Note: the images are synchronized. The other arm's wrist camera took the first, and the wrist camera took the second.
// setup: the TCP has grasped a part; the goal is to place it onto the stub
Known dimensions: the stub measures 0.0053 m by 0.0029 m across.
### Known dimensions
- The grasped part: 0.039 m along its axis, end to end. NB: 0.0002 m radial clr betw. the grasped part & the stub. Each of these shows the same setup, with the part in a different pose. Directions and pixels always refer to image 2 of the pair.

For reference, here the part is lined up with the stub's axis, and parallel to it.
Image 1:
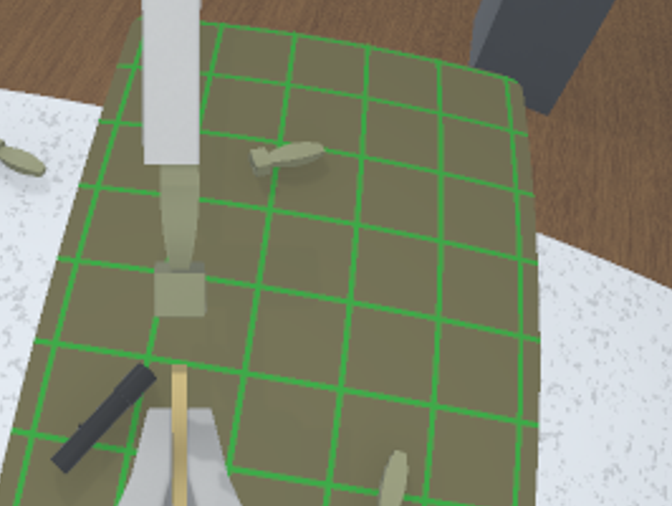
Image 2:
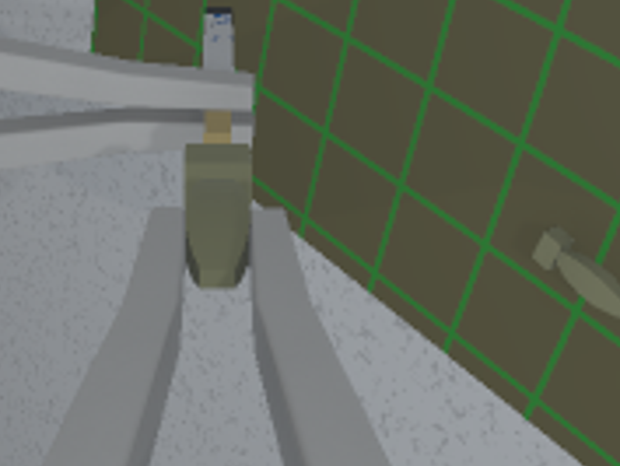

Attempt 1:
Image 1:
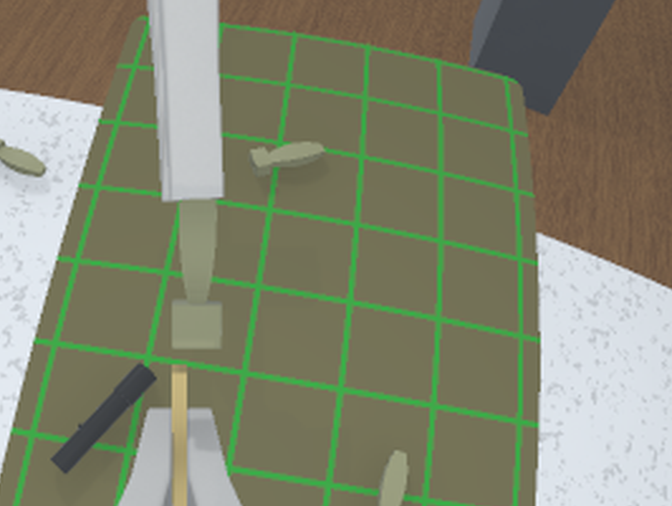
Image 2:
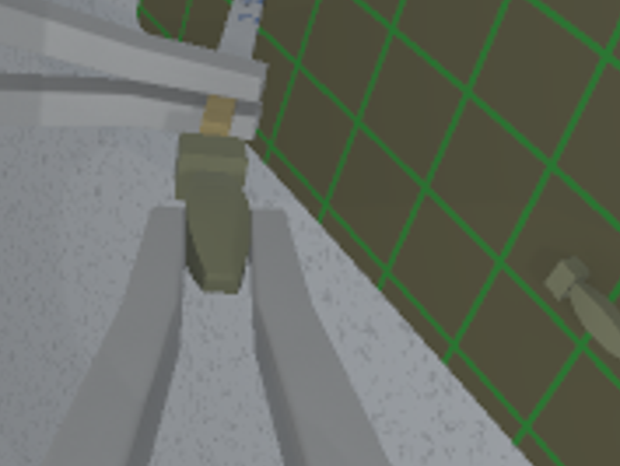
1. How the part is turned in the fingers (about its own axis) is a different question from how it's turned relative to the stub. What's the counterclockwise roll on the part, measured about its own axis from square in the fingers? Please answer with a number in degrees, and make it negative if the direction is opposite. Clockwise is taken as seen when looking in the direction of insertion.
-8
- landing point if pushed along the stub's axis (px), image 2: (212, 145)
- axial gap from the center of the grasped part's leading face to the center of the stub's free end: 5 mm

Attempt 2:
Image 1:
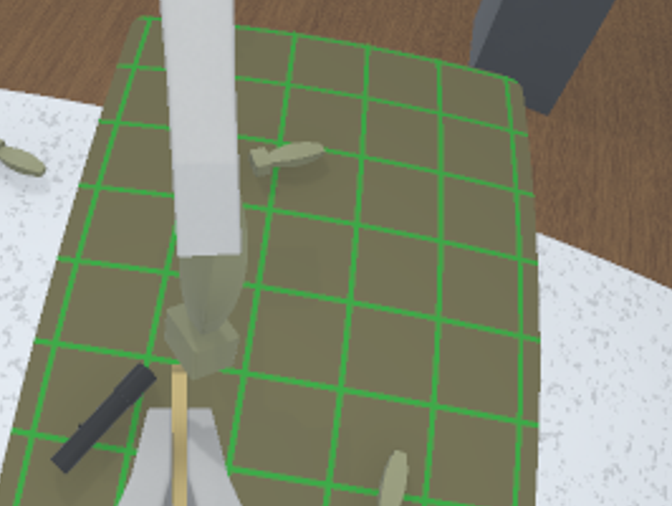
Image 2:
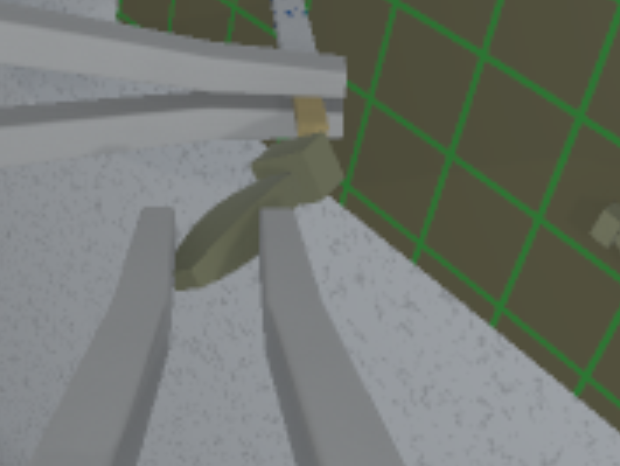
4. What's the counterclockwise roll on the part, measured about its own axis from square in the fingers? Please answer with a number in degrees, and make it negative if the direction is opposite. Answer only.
+31
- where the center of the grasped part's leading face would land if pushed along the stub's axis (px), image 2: (307, 150)
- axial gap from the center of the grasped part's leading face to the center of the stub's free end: 4 mm

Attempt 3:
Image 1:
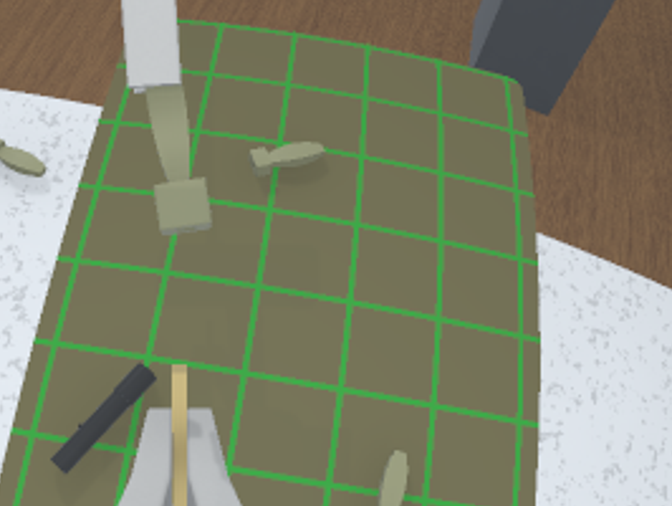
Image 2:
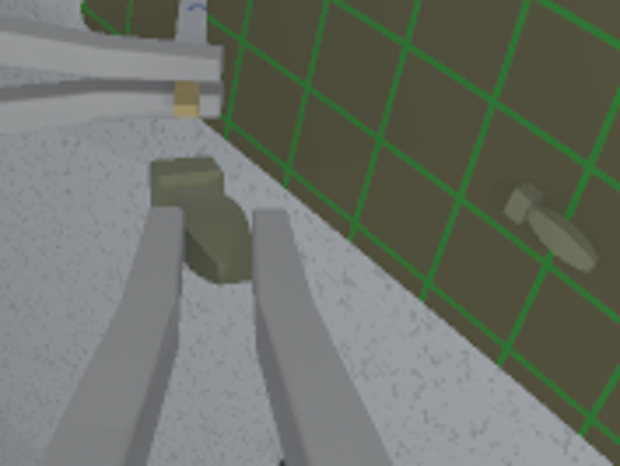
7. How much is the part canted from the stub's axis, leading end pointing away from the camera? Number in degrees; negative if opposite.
+10
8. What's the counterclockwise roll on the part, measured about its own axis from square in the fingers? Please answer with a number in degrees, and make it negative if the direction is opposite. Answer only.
+1
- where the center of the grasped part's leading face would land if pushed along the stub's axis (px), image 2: (186, 117)
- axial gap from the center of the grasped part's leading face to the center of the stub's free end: 27 mm

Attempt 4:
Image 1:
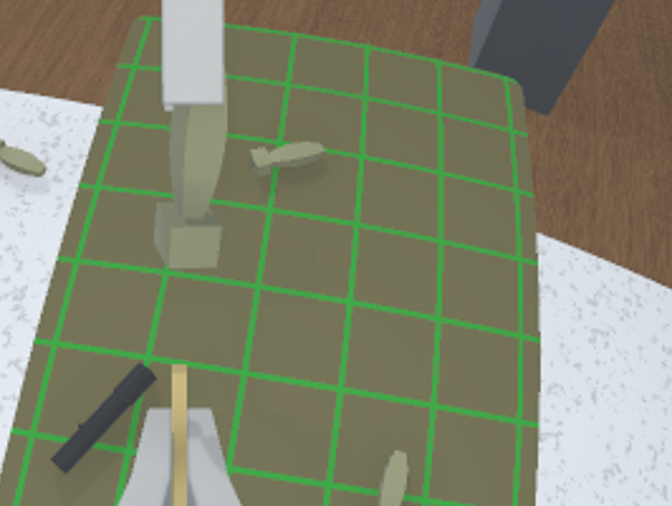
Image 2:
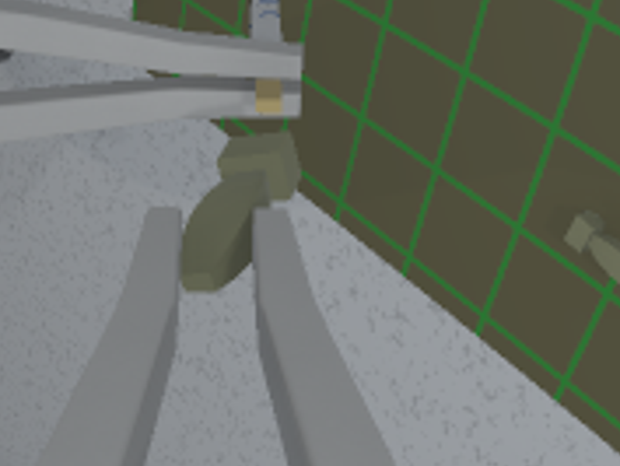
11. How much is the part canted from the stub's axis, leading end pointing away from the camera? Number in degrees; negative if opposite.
-4
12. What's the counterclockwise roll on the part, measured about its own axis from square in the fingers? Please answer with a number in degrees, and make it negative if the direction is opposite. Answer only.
+16
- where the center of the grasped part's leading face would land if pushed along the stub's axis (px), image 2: (264, 110)
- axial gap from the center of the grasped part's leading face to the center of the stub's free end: 22 mm

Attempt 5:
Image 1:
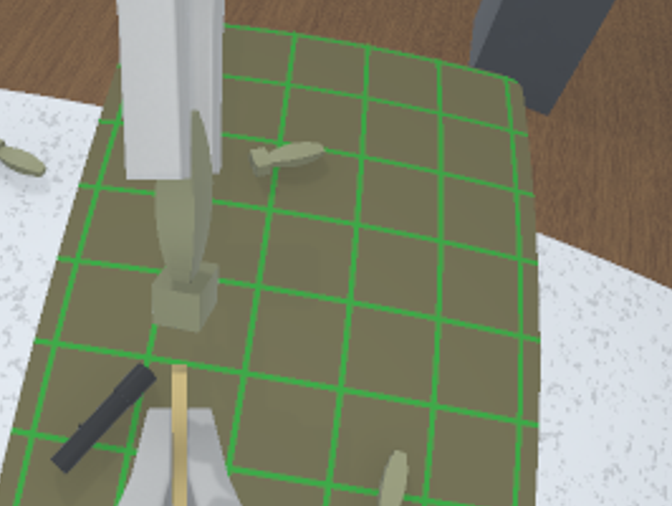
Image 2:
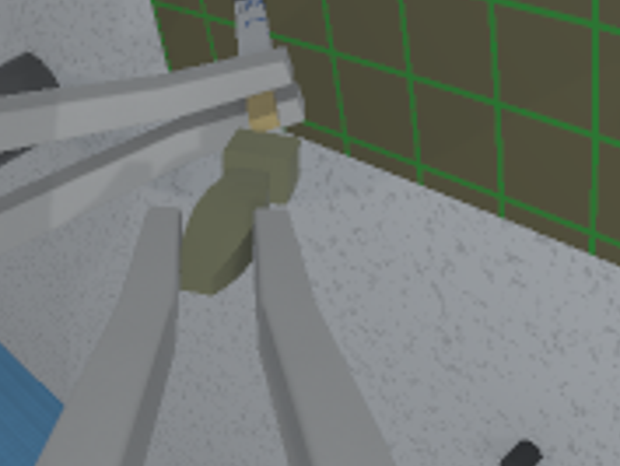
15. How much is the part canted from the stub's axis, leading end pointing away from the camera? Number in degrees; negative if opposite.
-4
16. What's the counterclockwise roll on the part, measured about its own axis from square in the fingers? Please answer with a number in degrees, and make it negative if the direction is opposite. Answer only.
+1
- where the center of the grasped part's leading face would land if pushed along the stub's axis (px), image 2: (265, 129)
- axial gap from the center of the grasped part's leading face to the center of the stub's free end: 11 mm
